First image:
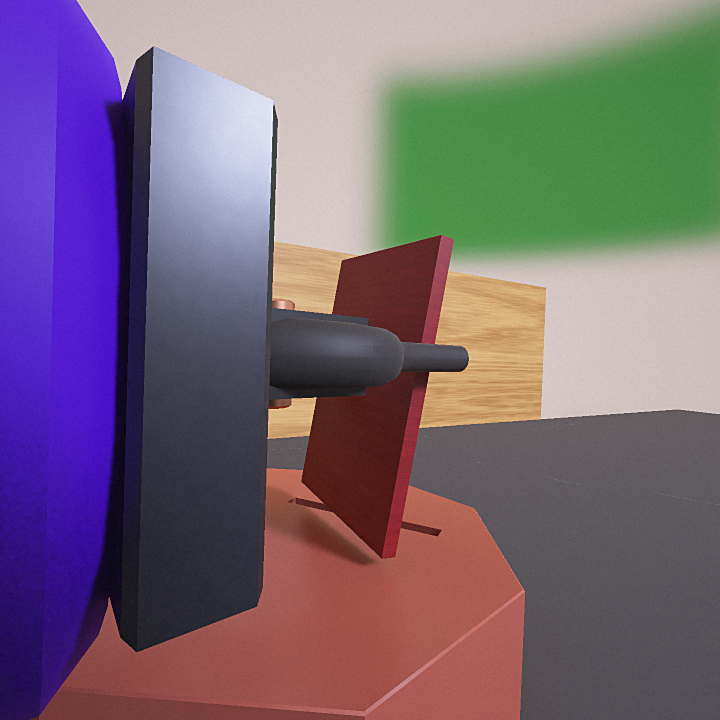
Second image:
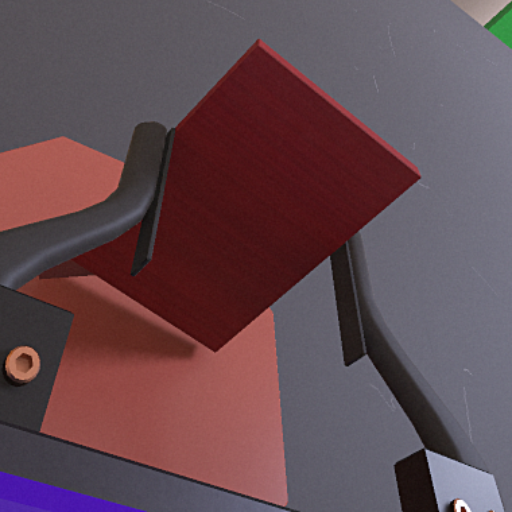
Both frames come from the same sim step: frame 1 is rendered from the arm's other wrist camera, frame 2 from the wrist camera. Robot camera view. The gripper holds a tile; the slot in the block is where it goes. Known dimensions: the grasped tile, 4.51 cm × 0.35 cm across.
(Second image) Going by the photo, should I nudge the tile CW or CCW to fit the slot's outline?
Nudge it 34° CCW.
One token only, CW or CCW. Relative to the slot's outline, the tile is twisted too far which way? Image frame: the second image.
CW
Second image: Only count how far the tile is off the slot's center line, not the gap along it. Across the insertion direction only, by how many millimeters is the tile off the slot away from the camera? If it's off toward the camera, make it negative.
-6.4 mm
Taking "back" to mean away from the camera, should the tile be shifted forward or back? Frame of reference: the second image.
back
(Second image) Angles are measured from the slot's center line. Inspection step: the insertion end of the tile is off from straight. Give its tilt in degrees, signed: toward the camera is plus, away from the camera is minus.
8°
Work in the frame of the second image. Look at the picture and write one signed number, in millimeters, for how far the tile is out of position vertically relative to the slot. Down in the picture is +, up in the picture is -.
+8.7 mm
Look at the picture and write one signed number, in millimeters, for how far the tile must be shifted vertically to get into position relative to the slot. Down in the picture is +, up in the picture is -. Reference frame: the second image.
-8.7 mm
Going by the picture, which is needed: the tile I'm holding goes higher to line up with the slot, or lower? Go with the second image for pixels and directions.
higher
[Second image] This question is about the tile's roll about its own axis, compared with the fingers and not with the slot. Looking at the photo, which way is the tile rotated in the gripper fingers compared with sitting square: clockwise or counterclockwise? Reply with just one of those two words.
clockwise
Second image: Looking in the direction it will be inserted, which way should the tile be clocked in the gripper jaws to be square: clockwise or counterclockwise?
Counterclockwise
